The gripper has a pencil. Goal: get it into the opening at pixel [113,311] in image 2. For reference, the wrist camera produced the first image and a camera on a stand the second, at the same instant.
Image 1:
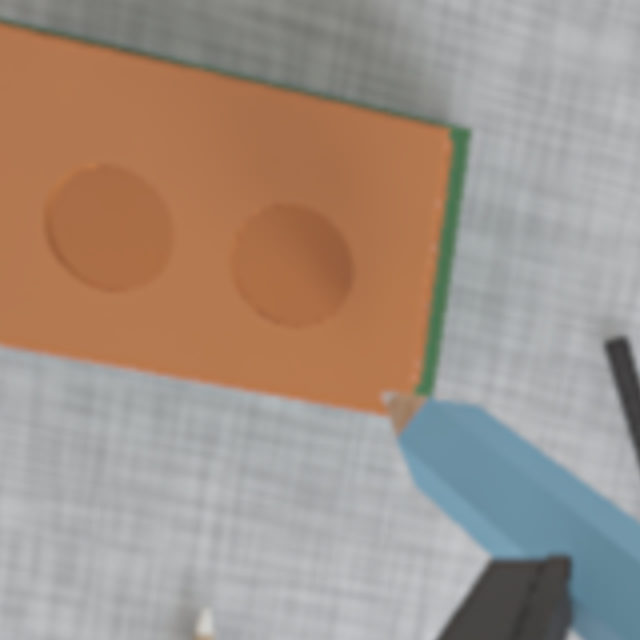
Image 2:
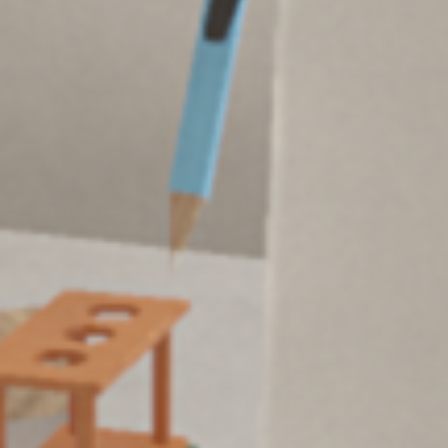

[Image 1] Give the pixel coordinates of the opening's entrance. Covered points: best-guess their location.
x=292, y=266
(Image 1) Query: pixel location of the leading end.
x=387, y=396
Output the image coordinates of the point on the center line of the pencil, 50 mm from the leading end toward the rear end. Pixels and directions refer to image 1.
x=568, y=545
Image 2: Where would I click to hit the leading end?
x=173, y=270
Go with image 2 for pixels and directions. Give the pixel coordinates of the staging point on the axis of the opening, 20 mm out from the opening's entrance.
x=113, y=233
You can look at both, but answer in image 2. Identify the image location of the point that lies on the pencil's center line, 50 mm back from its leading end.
x=210, y=73
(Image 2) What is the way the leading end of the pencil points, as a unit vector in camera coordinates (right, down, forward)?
[-0.18, 0.98, 0.04]
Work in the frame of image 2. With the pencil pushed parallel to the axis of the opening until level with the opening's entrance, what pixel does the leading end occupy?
x=173, y=301
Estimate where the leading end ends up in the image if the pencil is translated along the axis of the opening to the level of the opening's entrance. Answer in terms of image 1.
x=390, y=387
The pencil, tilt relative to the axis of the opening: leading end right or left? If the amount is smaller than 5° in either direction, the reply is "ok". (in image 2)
Left
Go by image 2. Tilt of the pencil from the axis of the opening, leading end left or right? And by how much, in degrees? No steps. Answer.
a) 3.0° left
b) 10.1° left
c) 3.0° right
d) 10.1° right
b
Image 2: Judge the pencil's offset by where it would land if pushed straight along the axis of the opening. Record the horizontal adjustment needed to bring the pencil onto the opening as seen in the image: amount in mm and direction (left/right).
15 mm left
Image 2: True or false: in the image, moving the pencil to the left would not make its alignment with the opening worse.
True
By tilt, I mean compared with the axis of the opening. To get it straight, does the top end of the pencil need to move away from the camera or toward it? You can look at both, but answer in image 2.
Toward
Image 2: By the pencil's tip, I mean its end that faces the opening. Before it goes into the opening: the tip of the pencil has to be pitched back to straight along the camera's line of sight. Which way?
Away from the lens
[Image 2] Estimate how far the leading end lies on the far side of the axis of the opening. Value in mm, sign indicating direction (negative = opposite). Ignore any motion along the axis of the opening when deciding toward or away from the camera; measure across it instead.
8
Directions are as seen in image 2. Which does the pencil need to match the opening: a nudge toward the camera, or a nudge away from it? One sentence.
It needs a nudge toward the camera.
